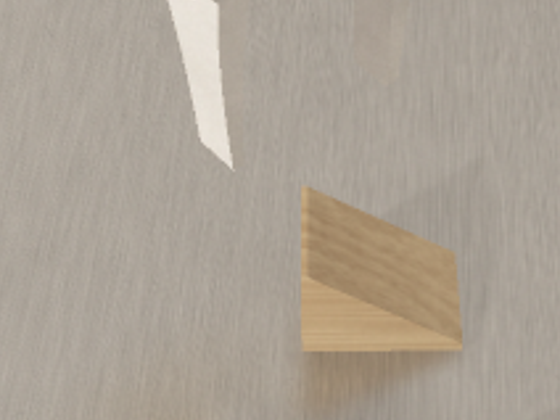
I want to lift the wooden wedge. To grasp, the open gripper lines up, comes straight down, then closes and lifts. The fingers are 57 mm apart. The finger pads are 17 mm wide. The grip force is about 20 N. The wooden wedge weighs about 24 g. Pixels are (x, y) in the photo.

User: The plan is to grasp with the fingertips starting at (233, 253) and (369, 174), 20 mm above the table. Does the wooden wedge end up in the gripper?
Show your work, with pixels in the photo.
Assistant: Way in: clear.
The fingers overlap it by 15 mm from their tips.
They meet a corner or a slope.
That's too steep for friction to hold.
Answer: No.
